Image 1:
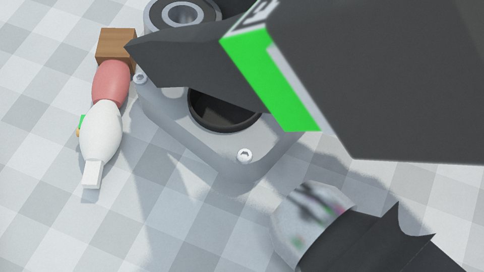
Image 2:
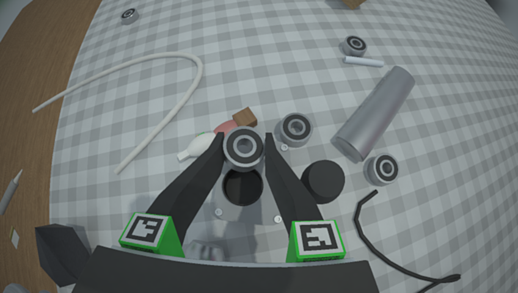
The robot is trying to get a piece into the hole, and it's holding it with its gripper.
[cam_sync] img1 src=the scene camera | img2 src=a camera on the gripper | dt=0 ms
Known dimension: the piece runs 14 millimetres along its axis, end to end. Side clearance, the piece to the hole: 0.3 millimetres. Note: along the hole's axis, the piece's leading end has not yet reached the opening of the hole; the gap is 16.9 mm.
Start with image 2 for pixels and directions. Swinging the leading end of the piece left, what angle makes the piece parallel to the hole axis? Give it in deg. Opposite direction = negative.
-10
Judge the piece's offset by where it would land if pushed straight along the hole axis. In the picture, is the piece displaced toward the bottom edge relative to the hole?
No
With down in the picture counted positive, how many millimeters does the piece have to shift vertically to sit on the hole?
20.6 mm
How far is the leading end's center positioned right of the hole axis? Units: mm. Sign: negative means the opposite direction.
1.4
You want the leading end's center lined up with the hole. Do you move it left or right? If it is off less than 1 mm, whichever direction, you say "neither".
left
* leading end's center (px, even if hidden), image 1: (182, 42)
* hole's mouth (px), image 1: (226, 94)
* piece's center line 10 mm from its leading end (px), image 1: (182, 22)
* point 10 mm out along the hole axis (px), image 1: (225, 79)
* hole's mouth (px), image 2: (242, 185)
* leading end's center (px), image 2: (242, 152)
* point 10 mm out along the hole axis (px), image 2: (241, 182)
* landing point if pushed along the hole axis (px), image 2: (244, 159)
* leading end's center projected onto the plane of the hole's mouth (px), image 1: (187, 69)
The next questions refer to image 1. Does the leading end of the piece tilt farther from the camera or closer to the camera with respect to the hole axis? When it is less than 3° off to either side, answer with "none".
closer
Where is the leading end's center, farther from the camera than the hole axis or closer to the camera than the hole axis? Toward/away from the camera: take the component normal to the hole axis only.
farther
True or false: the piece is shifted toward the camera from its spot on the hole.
False
